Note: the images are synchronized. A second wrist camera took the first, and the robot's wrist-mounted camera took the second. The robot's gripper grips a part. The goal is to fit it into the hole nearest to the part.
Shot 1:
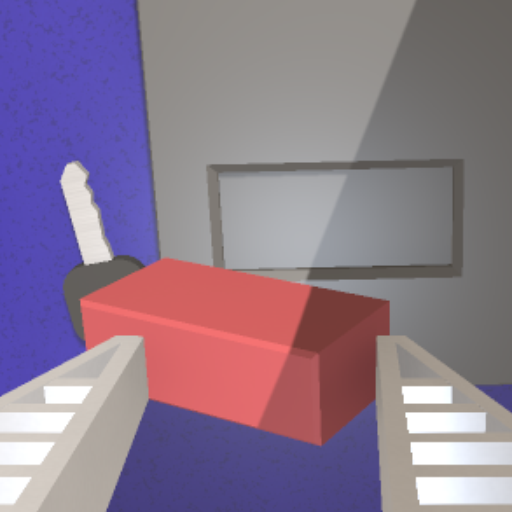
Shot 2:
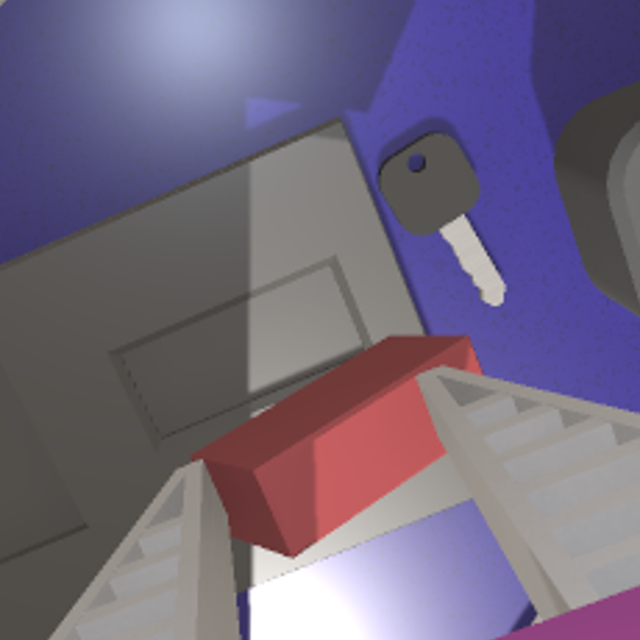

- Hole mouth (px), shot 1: (336, 222)
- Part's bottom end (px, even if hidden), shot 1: (275, 317)
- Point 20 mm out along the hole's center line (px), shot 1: (335, 247)
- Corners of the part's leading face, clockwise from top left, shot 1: (171, 260), (387, 302), (387, 379), (178, 331)
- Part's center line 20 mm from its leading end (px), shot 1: (200, 366)
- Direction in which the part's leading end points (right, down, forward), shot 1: [0.49, -0.37, 0.79]
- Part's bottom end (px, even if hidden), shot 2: (308, 430)
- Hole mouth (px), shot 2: (244, 356)
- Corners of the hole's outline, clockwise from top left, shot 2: (119, 357), (330, 266), (367, 355), (160, 442)
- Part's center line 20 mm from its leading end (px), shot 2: (379, 441)
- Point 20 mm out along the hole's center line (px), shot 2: (248, 386)
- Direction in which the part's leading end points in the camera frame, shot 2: [-0.48, -0.02, 0.88]
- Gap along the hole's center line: 56.7 mm
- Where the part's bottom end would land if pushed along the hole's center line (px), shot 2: (281, 334)
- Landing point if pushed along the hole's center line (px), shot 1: (292, 228)
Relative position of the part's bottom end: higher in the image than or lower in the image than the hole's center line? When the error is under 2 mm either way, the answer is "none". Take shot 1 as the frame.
none
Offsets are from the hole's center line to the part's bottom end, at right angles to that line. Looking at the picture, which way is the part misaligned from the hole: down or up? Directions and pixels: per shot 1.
Down
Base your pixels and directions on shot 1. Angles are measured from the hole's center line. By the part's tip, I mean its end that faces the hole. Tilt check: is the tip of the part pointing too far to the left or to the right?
right
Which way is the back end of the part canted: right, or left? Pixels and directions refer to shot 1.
It's canted left.
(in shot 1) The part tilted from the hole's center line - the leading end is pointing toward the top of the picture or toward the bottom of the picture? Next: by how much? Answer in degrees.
Up, 4 degrees
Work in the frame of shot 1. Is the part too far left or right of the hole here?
left
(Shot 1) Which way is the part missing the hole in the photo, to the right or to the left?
It's missing it to the left.
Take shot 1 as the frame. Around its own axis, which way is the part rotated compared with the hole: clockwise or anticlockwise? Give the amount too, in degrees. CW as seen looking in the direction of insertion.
Clockwise, 1 degree
